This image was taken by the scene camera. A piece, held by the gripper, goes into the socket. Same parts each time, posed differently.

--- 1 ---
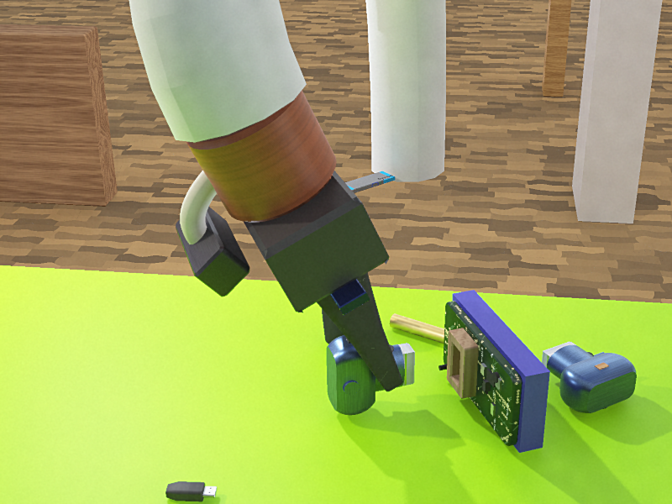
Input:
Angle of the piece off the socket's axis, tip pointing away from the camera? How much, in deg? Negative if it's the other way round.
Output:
0
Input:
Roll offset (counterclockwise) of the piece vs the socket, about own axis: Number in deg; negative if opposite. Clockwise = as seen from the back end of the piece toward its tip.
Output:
0
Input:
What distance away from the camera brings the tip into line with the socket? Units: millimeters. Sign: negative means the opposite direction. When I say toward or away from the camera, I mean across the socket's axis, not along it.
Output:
-9
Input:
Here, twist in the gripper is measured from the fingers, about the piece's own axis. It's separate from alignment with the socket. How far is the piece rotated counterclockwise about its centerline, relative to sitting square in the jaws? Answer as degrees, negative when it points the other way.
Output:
0

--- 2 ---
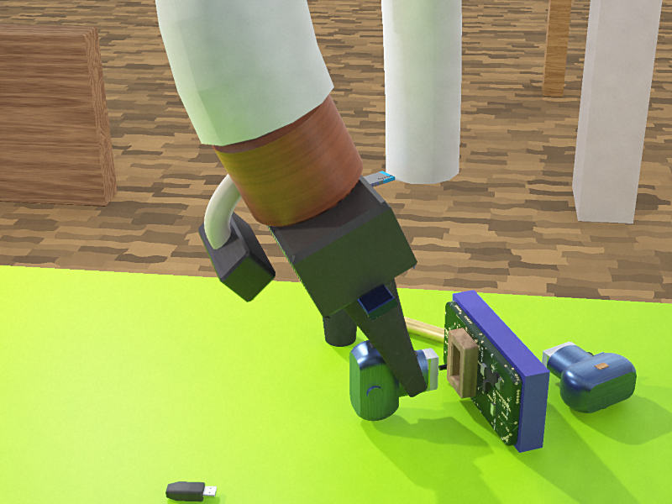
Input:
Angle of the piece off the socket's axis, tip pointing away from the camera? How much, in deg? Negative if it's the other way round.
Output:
0
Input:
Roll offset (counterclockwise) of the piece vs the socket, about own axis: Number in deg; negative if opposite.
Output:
0
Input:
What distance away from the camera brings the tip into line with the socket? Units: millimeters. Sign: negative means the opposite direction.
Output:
0
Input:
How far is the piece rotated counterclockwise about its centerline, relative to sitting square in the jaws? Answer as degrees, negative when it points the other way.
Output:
0

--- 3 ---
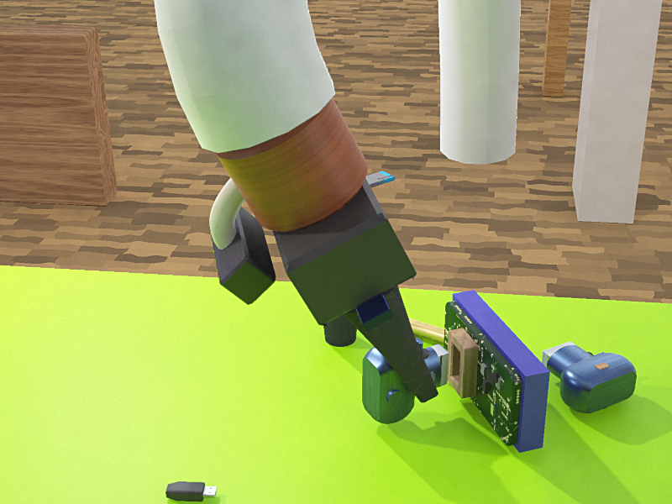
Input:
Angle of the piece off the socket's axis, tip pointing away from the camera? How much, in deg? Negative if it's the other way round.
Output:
+9
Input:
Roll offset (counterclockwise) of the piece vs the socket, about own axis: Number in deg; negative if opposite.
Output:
-3
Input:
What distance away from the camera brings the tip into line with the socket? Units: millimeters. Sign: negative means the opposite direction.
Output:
+1
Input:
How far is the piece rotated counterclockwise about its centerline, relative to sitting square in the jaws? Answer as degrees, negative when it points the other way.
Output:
0

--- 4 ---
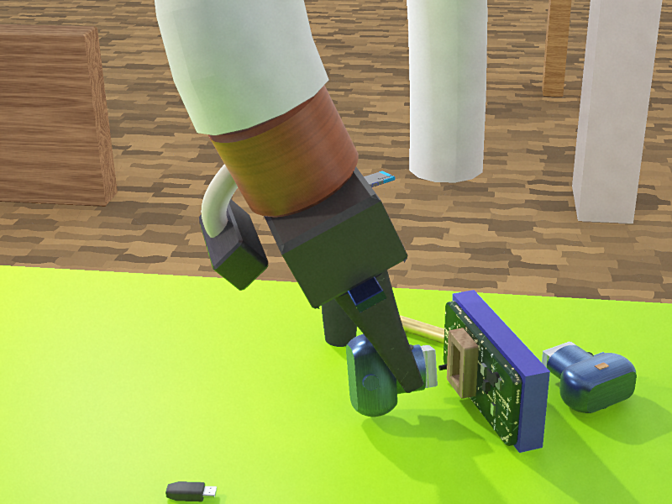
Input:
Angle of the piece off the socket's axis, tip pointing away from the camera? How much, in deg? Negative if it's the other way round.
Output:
-3
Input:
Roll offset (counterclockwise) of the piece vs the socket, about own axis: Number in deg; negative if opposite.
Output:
+16
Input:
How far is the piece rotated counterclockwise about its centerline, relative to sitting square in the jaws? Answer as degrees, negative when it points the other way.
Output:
+16

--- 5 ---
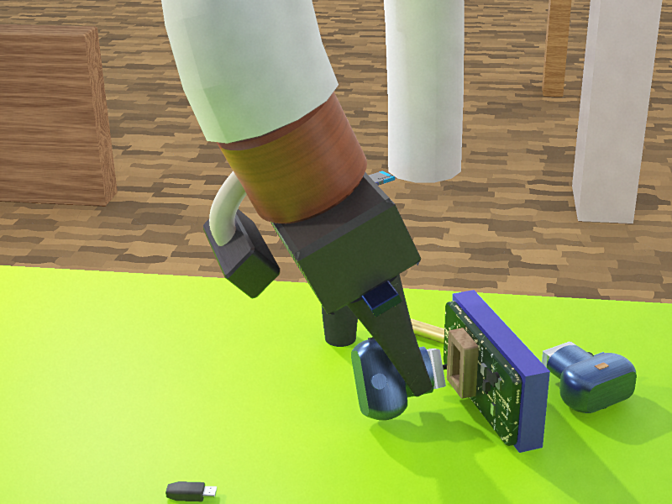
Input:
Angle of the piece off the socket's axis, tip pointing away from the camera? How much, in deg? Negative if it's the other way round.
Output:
0
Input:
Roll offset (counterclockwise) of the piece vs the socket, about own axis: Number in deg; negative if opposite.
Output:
+30
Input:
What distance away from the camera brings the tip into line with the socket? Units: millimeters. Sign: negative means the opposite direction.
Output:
0
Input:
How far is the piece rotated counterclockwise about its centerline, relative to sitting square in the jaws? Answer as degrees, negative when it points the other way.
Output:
+30

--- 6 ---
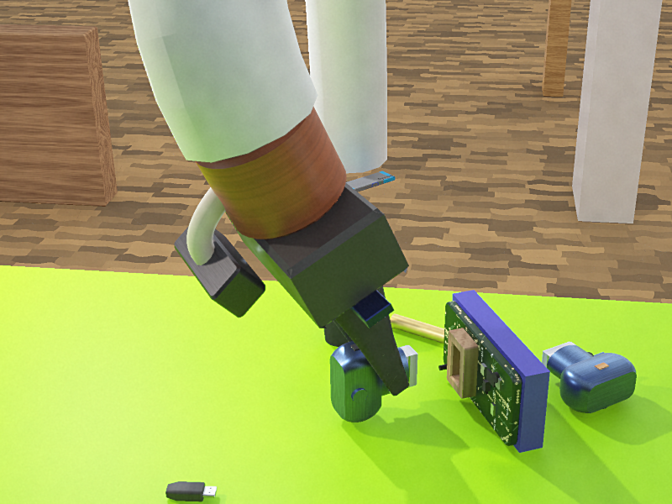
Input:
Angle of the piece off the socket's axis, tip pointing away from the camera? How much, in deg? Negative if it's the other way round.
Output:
+6
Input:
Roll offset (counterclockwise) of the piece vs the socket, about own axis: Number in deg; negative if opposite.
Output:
-2
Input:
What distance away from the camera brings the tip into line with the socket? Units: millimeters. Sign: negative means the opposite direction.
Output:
-7
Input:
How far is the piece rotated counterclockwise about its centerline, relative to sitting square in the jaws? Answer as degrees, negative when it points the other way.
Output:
0

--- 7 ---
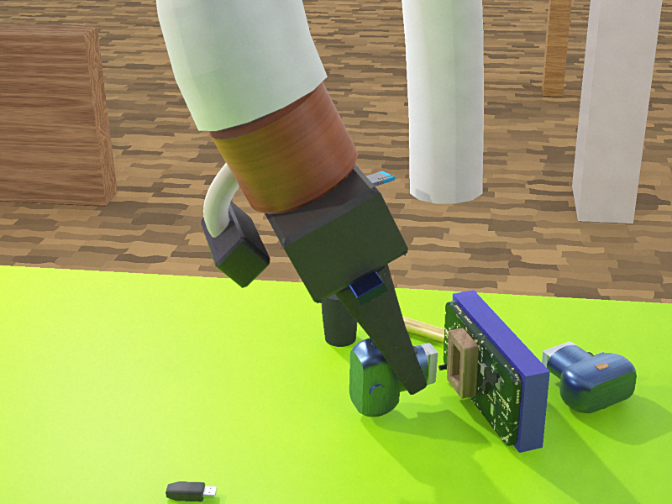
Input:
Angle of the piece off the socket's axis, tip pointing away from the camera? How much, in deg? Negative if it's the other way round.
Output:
+4
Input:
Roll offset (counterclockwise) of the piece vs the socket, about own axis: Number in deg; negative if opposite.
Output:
-5
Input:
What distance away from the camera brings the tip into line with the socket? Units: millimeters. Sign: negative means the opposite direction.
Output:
-6
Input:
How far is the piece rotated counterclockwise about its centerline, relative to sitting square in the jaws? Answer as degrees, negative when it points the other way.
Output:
-8

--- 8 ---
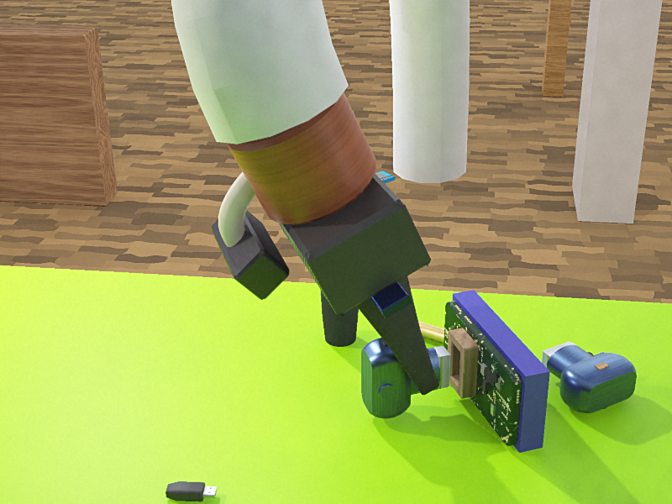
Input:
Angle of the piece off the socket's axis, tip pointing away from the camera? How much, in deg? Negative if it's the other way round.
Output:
0
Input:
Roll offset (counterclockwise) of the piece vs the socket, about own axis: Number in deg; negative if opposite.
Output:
0
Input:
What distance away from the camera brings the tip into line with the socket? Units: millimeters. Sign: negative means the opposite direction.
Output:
0
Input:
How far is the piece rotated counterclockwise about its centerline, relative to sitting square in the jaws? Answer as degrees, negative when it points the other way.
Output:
0
